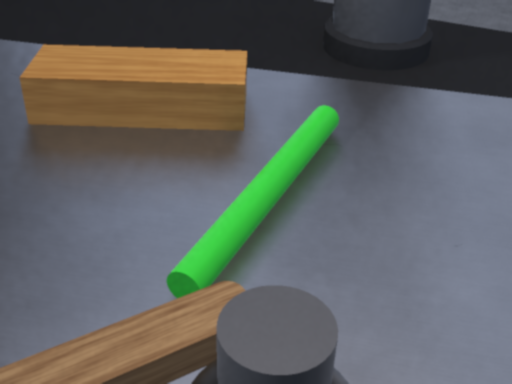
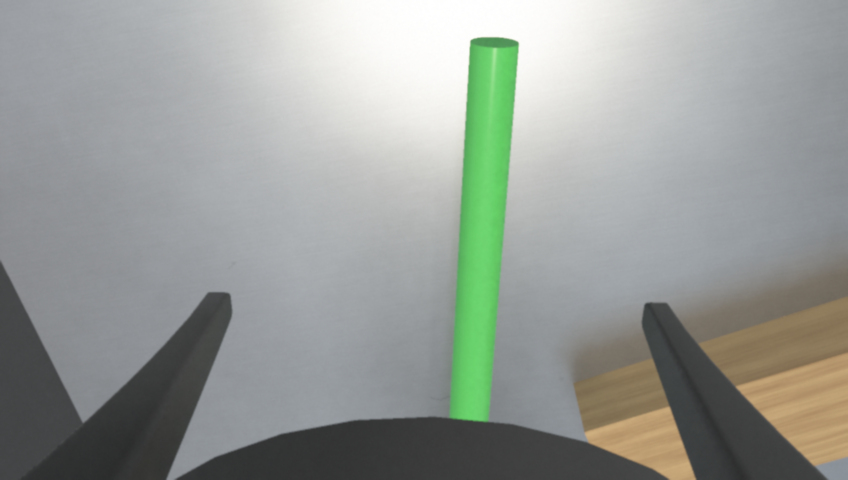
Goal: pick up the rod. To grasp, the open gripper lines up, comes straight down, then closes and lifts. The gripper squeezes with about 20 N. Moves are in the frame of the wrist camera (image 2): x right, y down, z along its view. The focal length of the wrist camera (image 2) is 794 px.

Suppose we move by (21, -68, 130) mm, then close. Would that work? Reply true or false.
false

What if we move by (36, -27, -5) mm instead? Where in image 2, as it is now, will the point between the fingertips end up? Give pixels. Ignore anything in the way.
(621, 172)

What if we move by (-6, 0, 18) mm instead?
(407, 301)
